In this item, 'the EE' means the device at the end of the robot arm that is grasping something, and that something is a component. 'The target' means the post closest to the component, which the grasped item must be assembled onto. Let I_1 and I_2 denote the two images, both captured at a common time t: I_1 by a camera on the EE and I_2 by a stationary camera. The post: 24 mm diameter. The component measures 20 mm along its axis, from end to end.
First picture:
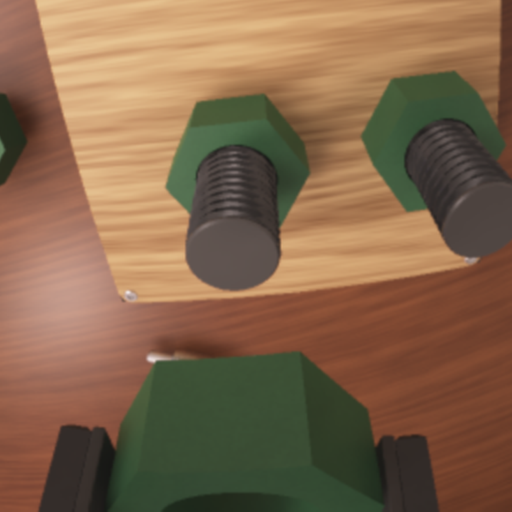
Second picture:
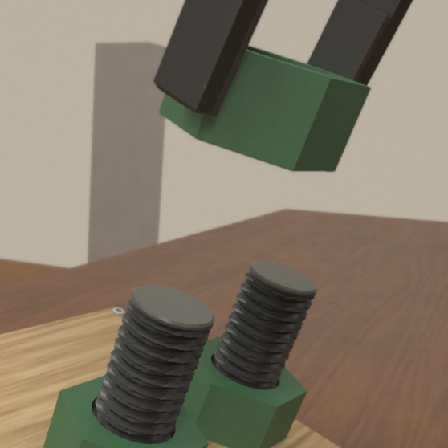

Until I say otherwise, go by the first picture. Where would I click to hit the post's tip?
[232, 258]
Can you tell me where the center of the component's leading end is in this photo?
[241, 421]
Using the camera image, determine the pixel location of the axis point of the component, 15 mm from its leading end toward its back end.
[241, 494]
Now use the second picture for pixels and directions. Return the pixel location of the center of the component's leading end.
[245, 142]
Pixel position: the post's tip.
[173, 303]
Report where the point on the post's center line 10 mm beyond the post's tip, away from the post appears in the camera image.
[185, 269]
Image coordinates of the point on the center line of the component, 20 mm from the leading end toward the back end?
[276, 59]
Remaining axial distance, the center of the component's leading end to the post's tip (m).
0.0452 m
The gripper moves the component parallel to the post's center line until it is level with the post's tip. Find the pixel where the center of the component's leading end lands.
[186, 306]
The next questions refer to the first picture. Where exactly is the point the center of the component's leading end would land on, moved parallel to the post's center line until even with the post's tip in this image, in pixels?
[245, 264]
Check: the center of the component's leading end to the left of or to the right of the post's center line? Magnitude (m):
Right, 0.0032 m
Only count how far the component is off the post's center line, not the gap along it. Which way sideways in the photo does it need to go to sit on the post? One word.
left
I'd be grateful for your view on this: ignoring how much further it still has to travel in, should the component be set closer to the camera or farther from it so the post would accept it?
closer
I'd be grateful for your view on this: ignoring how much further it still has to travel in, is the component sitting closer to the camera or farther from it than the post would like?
farther
